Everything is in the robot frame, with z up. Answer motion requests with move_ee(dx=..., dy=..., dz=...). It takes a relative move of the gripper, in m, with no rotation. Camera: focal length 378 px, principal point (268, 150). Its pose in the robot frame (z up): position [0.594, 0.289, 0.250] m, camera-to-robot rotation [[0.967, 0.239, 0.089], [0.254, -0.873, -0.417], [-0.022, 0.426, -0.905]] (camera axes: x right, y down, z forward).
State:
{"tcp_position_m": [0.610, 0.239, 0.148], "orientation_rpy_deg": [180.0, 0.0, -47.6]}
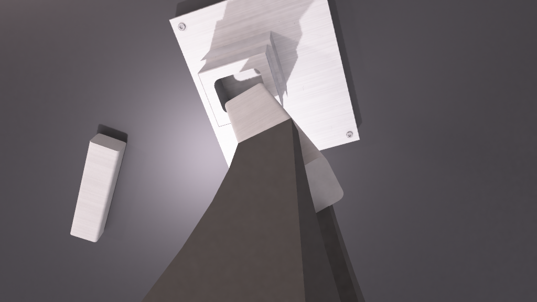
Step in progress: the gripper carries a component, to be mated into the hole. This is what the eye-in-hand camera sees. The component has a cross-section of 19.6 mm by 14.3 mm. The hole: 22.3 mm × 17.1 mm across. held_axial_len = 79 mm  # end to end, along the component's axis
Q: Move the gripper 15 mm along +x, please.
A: move_ee(dx=0.015, dy=0.000, dz=0.000)
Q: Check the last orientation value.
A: [180.0, 0.0, -47.6]
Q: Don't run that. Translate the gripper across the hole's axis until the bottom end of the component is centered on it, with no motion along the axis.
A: move_ee(dx=-0.006, dy=0.002, dz=0.000)
